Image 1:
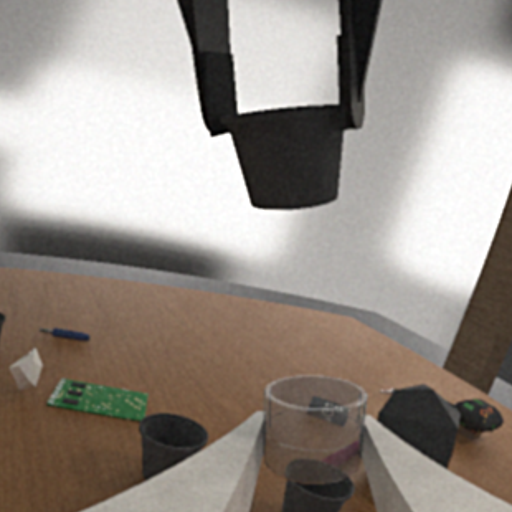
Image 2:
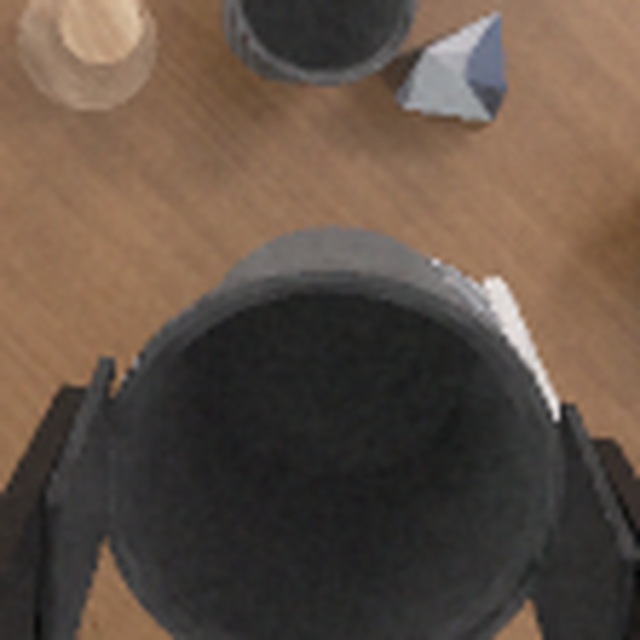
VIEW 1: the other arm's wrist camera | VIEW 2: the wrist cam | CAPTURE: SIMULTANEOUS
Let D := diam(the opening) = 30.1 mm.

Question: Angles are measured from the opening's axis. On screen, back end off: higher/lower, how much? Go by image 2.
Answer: Lower, 19°
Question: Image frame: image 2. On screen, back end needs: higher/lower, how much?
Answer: Higher, 19°
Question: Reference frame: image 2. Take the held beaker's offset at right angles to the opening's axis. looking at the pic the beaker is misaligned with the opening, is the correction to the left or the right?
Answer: to the right
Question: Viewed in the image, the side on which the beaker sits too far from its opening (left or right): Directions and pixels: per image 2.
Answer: Left
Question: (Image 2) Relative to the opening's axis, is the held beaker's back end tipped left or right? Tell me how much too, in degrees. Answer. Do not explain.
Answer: 3° left
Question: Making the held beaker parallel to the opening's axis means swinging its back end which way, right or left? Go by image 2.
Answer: Right
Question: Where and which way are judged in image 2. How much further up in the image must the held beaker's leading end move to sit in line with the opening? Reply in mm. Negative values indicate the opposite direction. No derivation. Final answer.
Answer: -5.2
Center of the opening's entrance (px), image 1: [315, 390]
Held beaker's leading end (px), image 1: [294, 199]
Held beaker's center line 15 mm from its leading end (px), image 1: [289, 153]
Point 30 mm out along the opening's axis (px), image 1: [320, 299]
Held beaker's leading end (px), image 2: [335, 357]
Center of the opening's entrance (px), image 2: [393, 370]
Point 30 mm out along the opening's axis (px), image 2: [412, 386]
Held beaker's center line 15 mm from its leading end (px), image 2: [332, 419]
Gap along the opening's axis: 61.2 mm
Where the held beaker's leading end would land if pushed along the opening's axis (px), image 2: [318, 333]
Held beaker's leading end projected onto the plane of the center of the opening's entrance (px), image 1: [287, 382]
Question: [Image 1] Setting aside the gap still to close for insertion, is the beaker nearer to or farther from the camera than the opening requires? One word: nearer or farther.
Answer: farther
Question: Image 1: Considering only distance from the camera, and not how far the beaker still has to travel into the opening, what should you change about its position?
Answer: Move it closer to the camera
